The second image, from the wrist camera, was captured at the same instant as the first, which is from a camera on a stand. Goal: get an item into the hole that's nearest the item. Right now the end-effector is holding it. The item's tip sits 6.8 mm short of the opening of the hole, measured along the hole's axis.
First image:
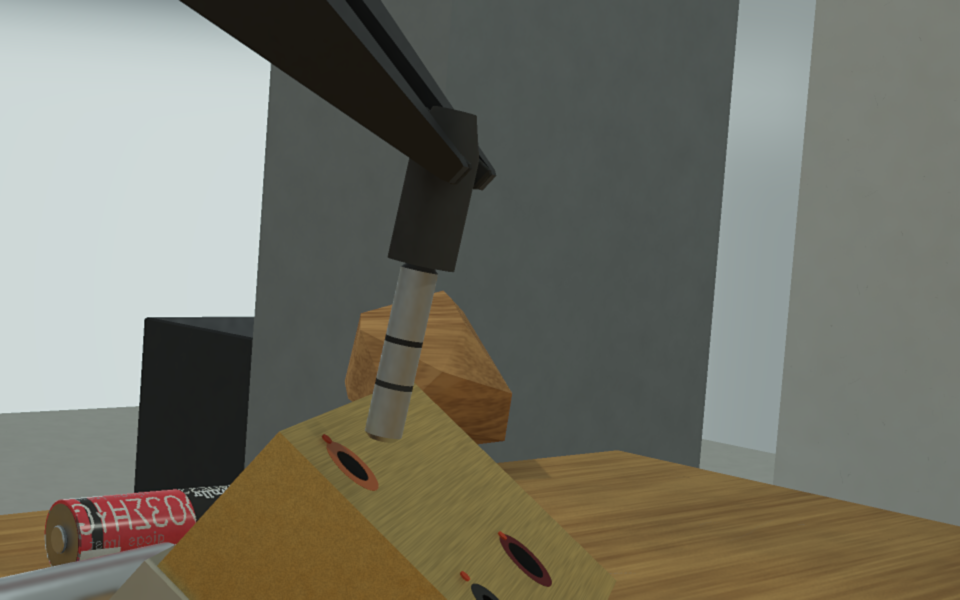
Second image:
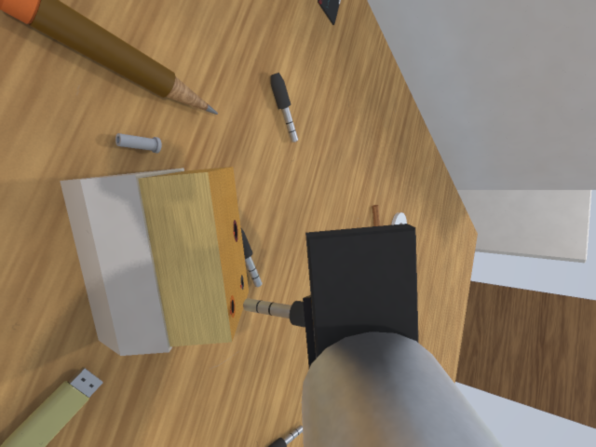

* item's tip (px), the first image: (382, 439)
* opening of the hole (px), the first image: (352, 466)
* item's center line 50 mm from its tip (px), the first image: (446, 146)
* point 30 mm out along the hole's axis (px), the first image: (471, 337)
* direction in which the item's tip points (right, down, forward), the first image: [-0.22, 0.97, 0.07]
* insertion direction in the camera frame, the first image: [-0.67, 0.72, 0.18]
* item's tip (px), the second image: (245, 304)
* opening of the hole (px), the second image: (232, 306)
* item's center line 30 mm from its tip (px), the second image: (295, 312)
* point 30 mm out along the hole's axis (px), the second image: (290, 301)
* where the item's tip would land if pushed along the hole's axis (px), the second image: (232, 305)
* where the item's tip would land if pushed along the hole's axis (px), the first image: (355, 468)
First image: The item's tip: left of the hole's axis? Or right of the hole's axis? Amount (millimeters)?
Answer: right, 0.6 mm
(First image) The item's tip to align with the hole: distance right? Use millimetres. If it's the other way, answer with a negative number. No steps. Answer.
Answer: -0.6
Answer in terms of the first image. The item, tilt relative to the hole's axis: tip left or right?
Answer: right
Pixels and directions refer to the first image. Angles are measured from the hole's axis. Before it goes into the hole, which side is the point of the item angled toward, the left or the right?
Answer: It's angled toward the right.
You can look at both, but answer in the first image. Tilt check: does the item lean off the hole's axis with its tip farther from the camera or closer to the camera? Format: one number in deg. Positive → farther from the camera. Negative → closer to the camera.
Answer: -5
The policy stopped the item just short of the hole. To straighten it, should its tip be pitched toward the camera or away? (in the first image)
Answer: Its tip should be pitched away from the camera.
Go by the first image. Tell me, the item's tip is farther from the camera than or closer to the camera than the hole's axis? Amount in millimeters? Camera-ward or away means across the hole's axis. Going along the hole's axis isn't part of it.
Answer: farther, 0.3 mm
